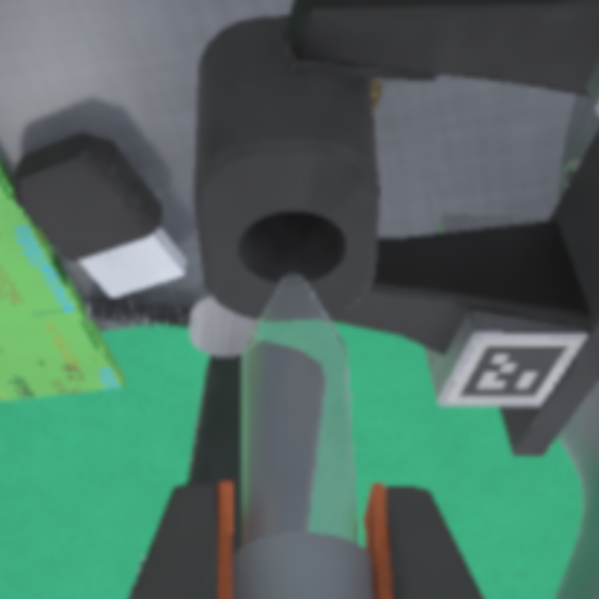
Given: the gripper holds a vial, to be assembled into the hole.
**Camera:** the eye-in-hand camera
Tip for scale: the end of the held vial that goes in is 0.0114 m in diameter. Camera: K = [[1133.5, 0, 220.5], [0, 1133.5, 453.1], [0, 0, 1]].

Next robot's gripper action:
It's lined up and straight, so slide it straight in.
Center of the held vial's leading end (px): [293, 282]
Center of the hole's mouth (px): [292, 249]
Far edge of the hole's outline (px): [293, 284]
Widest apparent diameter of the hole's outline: 109 px
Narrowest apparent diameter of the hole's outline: 73 px
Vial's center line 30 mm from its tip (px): [299, 513]
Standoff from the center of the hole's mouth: 5 mm
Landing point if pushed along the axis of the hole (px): [292, 249]
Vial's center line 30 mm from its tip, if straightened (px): [299, 513]
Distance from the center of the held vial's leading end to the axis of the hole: 0 mm
